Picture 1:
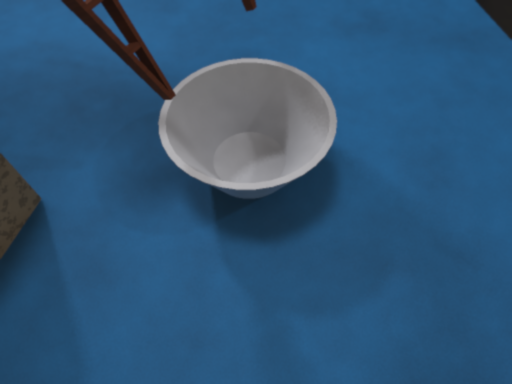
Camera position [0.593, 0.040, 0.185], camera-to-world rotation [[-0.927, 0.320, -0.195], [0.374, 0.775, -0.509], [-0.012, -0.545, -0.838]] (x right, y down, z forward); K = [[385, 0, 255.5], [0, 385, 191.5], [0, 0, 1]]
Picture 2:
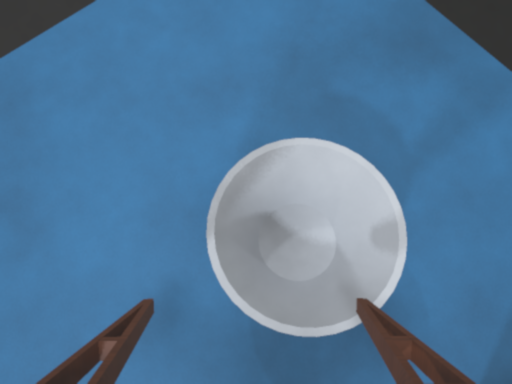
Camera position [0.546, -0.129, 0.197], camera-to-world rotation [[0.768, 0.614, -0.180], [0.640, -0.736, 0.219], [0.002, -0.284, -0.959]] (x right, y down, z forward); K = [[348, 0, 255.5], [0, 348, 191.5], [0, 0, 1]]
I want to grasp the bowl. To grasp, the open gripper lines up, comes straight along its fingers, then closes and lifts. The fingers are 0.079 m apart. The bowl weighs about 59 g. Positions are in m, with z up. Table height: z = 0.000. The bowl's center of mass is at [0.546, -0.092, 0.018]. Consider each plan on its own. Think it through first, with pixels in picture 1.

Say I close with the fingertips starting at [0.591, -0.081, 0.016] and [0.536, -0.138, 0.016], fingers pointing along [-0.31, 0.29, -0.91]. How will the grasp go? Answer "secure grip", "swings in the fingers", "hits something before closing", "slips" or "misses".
Open fingertips: [177, 187] and [236, 90]
Their height above the table: 0.016 m
Way in: clear.
The fingers overlap it by 0.028 m from their tips.
They meet a corner or a slope.
That's too steep for friction to hold.
Answer: slips

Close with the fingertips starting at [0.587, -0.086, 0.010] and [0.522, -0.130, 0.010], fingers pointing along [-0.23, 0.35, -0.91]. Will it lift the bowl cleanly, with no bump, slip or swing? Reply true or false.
Open fingertips: [183, 184] and [263, 99]
Their height above the table: 0.010 m
Way in: clear.
The fingers overlap it by 0.035 m from their tips.
They meet a corner or a slope.
That's too steep for friction to hold.
Answer: false
